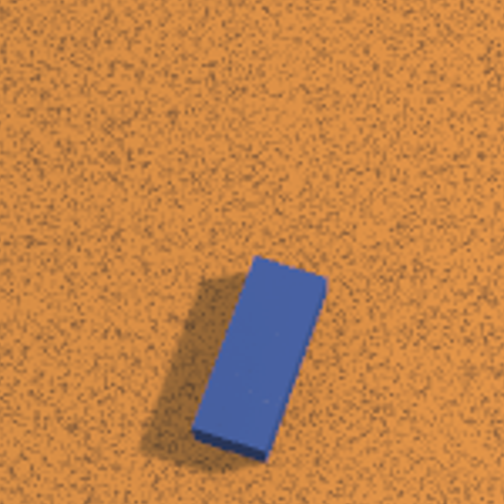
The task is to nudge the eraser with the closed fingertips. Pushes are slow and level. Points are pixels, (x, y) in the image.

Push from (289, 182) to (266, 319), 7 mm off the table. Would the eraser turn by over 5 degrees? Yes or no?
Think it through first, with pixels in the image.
In the image, it goes mostly down.
The center of mass is at (260, 359).
The push's line passes through the center of mass.
Pushing down, through the center of mass, slides it with almost no turn.
Answer: No
